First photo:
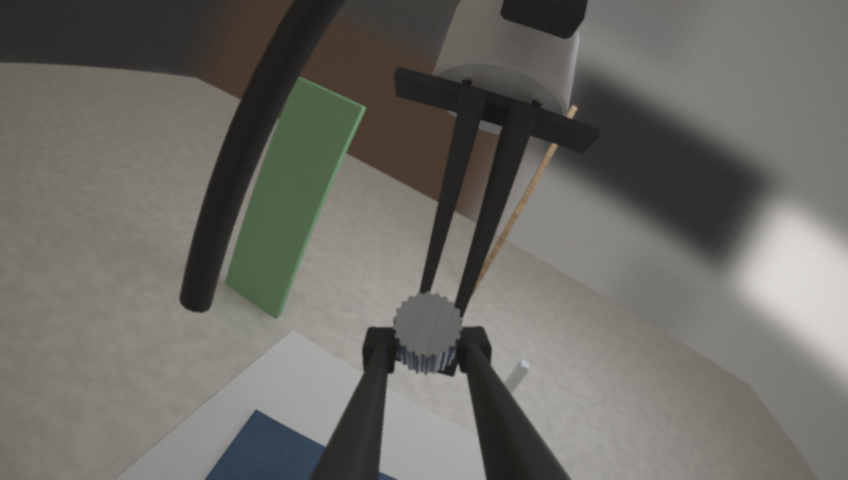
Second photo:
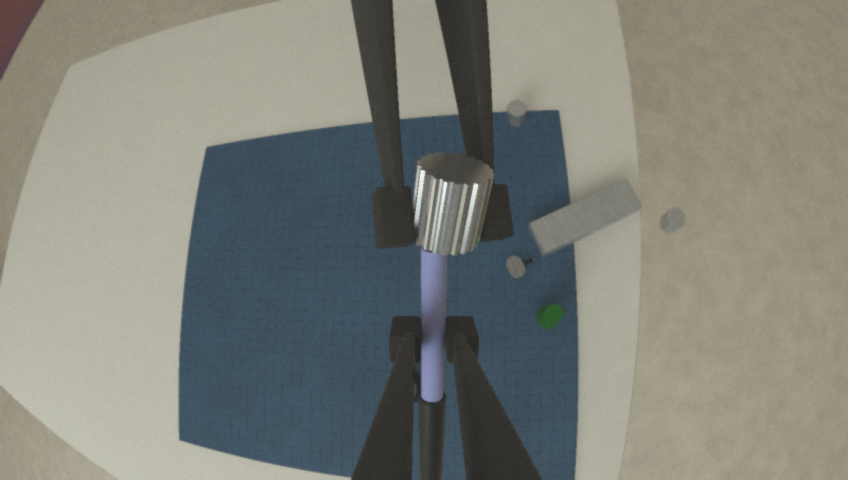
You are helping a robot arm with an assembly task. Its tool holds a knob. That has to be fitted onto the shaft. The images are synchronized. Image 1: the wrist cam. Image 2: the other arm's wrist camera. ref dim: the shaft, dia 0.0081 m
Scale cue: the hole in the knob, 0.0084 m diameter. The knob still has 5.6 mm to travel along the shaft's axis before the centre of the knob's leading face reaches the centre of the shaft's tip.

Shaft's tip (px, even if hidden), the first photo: [430, 356]
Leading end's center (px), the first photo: [426, 345]
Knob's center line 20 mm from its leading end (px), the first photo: [427, 325]
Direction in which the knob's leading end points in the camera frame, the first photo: [-0.01, 0.53, 0.85]
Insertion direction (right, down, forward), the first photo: [-0.05, 0.28, 0.96]
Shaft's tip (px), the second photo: [434, 248]
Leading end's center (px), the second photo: [444, 234]
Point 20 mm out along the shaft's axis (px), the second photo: [434, 184]
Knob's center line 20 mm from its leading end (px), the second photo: [454, 173]
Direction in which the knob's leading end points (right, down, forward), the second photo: [-0.11, 0.82, 0.56]
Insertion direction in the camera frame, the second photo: [0.00, 0.94, 0.34]
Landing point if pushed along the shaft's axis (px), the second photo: [444, 251]
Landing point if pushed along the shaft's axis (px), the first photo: [425, 346]

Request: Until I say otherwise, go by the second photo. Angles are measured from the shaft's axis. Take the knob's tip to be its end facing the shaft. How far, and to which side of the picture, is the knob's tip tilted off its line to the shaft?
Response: 7° to the left

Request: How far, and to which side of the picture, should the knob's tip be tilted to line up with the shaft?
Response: 7° to the right

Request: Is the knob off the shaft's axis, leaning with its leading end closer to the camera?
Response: No

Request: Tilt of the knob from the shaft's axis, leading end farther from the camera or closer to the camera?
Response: Farther

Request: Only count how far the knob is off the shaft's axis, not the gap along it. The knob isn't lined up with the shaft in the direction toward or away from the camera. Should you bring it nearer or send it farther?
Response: Farther

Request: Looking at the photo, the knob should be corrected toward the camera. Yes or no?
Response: No
